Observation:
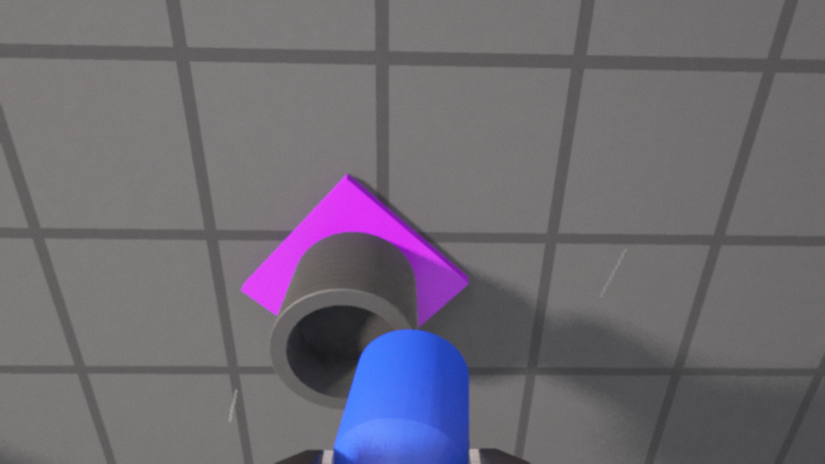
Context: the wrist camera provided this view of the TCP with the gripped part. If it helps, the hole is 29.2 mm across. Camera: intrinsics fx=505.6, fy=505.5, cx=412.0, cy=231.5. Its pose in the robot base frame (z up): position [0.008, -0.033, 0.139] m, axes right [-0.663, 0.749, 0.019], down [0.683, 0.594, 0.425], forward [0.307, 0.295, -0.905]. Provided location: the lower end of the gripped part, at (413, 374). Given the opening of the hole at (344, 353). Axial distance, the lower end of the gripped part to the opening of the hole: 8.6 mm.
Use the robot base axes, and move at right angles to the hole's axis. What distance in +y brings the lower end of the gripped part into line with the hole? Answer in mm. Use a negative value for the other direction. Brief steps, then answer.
Move right ≈ -17.0 mm, along [-0.60, 0.80, 0.00]
Move away from the camera ≈ 2.1 mm, along [0.80, 0.60, 0.00]
y: -17.0 × 0.8 + 2.1 × 0.6 = -12.3 mm
=> -12.3

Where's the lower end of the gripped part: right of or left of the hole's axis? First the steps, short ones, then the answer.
Leading end at (413, 374), hole at (344, 353)
Gap along the axis ≈ 8.6 mm
Pushed straight in, it lands at (412, 350)
Its miss has a component of 67.7 px right
Scale that way ≈ 3.99 px/mm
Offset = 67.7 / 3.99 = 17.0 mm
=> right

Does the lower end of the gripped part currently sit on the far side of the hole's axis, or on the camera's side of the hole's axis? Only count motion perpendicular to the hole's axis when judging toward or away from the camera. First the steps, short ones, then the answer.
Leading end at (413, 374), hole at (344, 353)
Gap along the axis ≈ 8.6 mm
Pushed straight in, it lands at (412, 350)
Its miss has a component of 6.7 px towards the camera
Scale that way ≈ 3.2 px/mm
Offset = 6.7 / 3.2 = 2.1 mm
=> camera's side

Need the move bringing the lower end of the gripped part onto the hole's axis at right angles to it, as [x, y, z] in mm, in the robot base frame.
[11.9, -12.3, 0.0]

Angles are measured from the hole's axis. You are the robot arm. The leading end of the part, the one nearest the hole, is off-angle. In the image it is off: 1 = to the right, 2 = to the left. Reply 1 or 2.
1

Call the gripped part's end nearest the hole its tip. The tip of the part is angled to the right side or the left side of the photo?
It is angled to the right side.
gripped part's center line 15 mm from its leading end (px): (406, 422)
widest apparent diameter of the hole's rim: 116 px
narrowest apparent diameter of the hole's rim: 93 px
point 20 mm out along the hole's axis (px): (334, 413)
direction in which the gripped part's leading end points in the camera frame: [0.10, -0.42, 0.90]
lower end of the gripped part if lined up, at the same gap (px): (340, 377)
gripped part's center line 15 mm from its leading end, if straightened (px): (414, 423)
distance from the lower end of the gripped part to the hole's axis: 17.1 mm
